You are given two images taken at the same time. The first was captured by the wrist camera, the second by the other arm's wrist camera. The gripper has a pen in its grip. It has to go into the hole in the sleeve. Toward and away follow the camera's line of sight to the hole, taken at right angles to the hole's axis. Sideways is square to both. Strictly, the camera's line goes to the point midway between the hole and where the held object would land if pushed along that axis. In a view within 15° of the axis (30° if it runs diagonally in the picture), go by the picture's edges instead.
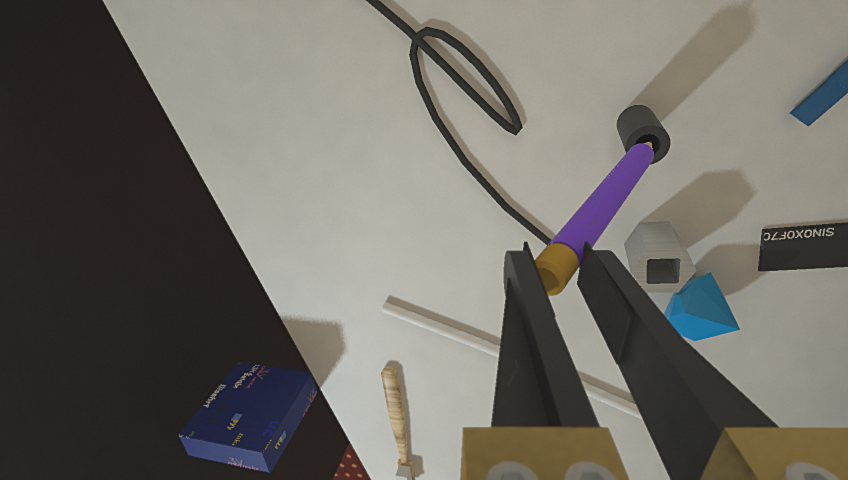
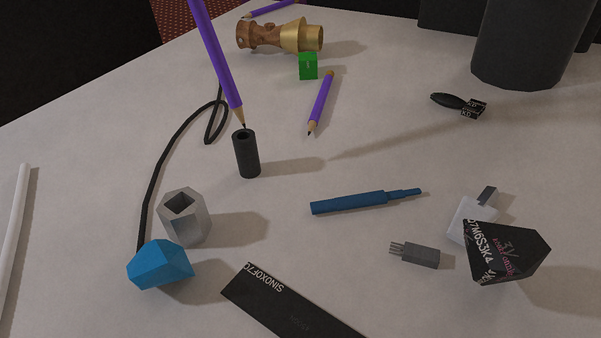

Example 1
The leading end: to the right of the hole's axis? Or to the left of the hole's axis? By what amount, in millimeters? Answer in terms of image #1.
1.4 mm right
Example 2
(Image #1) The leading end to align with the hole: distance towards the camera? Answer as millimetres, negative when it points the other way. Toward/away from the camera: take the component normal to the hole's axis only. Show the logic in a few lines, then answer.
Image #1: leading end at (650, 142), hole at (647, 145)
Image #2: leading end at (245, 128), hole at (243, 135)
Let g be the gap along the axis, d the offset away from image #1's camera, and s the offset to the right in image #1
s ≈ 1.4 mm
In image #1 it looks -0.6 mm out along the axis: 0.35 g + 0.94 d - 0.01 s = -0.6
In image #2 it looks 3.9 mm out along the axis: 0.81 g - 0.52 d - 0.26 s = 3.9
Solving: g = 3.9 mm, d = -2.1 mm
Answer: -2.1
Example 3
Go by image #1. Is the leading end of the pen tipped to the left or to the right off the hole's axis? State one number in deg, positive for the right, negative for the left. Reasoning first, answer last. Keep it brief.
Leading end at (650, 142)
50 mm back along its center line: (613, 191)
If it were straight, that would be at (681, 198)
The difference has a component of 56.8 px to the left
At about 3.95 px/mm, that's 56.8 / 3.95 = 14.4 mm
Its tail end leans asin(14.4 / 50) = 17° that way, so its leading end points to the right
Answer: 17
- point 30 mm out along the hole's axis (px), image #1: (662, 175)
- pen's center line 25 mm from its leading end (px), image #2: (231, 92)
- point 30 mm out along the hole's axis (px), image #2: (235, 94)
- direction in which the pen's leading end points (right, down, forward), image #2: [0.29, 0.85, 0.43]
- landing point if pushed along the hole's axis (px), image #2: (246, 133)
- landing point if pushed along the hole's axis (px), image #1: (649, 139)
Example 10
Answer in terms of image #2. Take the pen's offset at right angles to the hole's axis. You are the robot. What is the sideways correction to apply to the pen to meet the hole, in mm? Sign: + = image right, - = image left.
-2.2 mm
